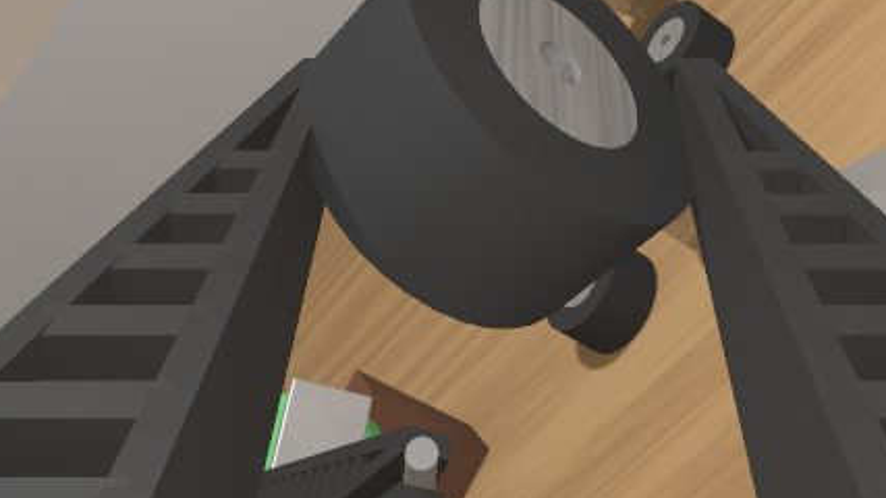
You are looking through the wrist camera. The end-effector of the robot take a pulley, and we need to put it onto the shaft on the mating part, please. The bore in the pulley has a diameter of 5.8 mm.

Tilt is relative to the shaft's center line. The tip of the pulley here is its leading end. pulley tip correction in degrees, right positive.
33.1
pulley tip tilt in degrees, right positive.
-33.1
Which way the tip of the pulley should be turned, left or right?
It should be turned to the right.
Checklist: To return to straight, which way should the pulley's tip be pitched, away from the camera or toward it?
The tip should be pitched 9.4° away from the camera.
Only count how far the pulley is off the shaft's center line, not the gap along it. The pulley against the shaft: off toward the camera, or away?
away
